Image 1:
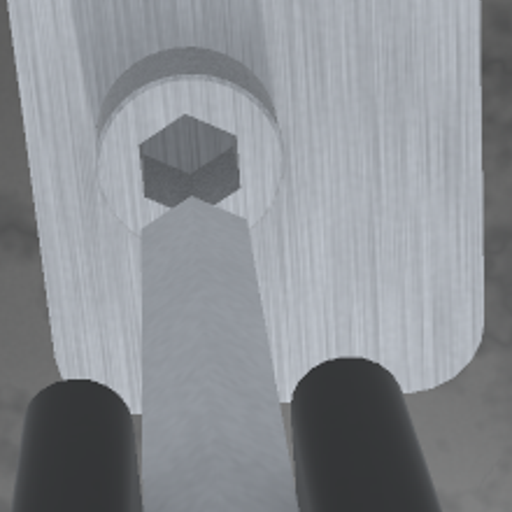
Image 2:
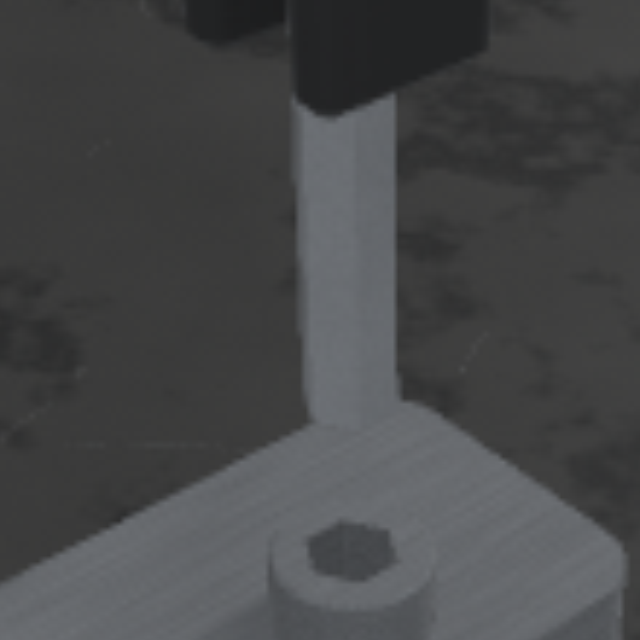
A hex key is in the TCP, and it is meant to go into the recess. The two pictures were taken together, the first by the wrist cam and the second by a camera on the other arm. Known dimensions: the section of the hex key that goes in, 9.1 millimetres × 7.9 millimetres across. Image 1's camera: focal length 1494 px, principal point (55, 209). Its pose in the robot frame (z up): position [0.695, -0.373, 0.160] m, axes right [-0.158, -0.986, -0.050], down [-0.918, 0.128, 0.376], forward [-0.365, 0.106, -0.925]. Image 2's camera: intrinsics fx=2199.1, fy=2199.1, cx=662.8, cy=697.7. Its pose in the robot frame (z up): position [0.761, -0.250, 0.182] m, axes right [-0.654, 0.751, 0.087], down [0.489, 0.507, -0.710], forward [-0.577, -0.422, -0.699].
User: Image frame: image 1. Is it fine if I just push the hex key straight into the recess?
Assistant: Yes. It's lined up and straight, so slide it straight in.
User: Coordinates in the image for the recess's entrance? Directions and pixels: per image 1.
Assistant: (189, 166)
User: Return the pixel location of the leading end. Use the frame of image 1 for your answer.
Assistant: (196, 249)
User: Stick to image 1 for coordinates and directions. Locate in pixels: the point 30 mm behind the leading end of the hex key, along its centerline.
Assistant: (215, 458)
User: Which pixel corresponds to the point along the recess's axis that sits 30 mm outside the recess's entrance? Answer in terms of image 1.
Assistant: (204, 321)
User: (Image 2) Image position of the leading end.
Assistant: (350, 406)
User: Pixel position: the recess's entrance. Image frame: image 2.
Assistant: (351, 551)
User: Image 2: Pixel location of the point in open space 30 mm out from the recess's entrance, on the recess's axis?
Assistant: (347, 295)
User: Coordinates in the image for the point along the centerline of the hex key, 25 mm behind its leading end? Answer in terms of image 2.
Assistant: (345, 170)
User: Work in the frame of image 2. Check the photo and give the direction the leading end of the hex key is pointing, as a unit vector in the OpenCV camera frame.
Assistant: [-0.08, 0.71, 0.70]
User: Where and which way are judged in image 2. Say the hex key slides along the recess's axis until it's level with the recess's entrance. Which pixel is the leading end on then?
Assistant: (352, 551)
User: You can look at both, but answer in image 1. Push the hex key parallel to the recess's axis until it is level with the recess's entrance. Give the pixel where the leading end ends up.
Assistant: (188, 166)
